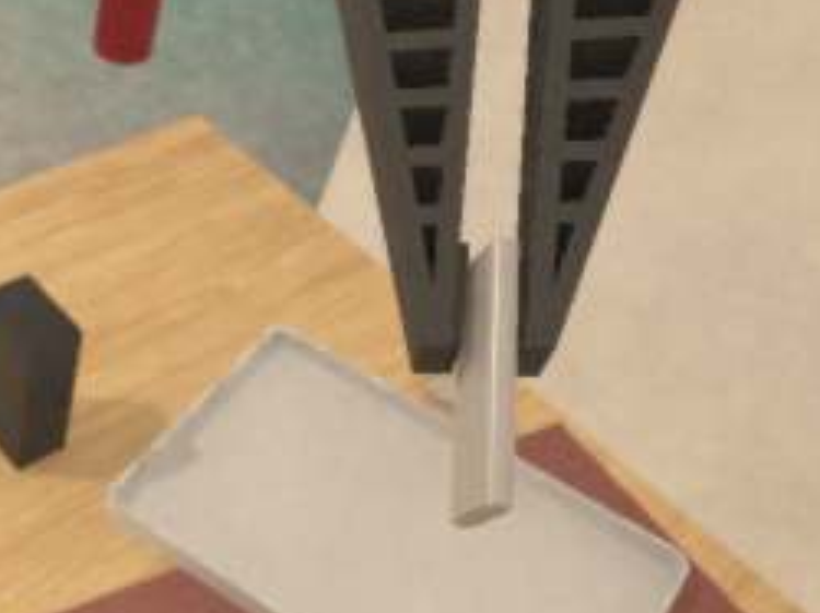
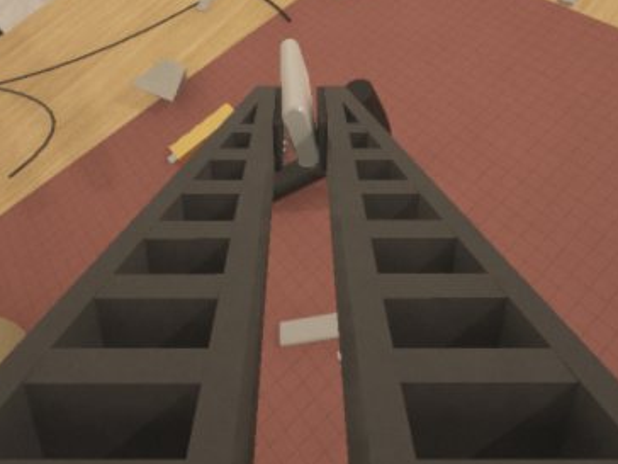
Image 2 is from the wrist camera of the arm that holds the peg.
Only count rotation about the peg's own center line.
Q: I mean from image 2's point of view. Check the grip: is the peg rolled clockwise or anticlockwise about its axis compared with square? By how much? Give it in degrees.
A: Anticlockwise, 17°
